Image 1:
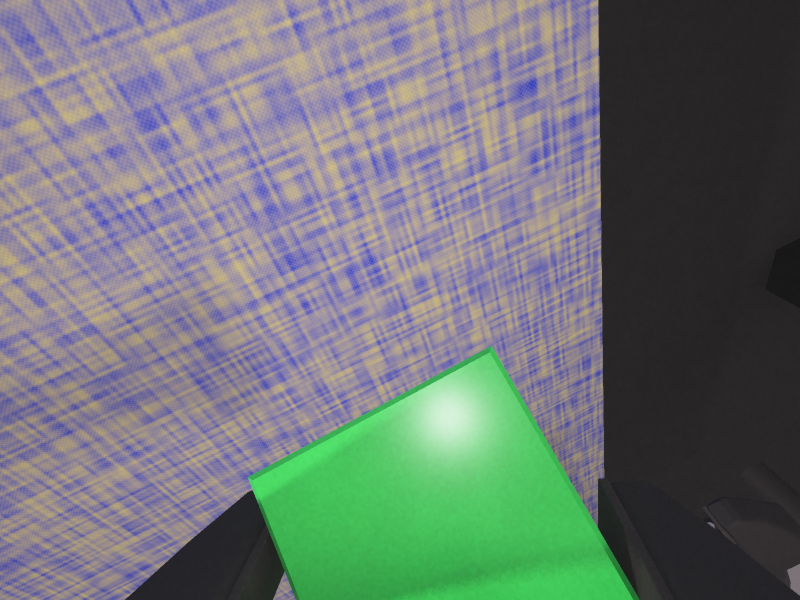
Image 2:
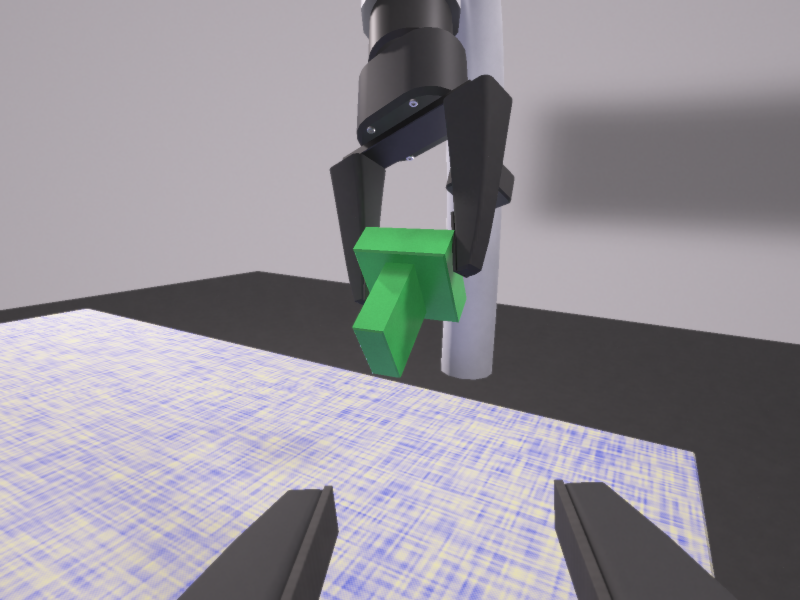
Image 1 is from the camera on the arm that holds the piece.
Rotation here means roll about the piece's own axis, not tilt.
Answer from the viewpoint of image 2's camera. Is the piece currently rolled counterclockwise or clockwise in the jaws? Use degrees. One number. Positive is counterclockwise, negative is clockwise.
-25
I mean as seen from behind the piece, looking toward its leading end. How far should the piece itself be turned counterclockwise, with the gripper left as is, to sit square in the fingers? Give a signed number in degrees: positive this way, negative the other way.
-25
